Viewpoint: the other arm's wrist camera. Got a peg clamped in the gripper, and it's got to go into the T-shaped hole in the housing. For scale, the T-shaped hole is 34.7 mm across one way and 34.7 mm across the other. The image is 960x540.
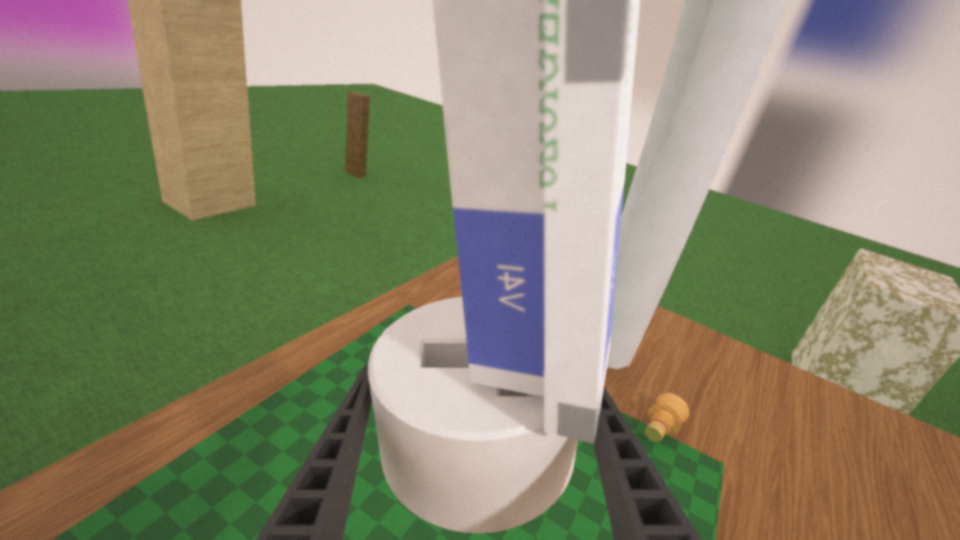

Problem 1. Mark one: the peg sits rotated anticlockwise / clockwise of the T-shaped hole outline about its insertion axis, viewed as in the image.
clockwise

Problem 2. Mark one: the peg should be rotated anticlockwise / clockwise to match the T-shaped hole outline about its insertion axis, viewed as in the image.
anticlockwise

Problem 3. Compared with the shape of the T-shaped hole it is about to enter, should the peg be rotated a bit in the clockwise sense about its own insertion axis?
No

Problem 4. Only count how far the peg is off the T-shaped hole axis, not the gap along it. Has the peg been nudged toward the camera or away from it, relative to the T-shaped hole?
Toward it

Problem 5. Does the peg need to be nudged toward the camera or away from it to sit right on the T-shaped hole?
Away from it

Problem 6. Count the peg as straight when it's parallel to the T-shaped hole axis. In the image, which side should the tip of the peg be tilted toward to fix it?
Left

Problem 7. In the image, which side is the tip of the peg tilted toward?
Right

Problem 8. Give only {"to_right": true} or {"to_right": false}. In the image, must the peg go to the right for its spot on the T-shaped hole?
{"to_right": false}

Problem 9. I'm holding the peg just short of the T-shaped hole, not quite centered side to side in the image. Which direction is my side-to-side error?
Rightward.
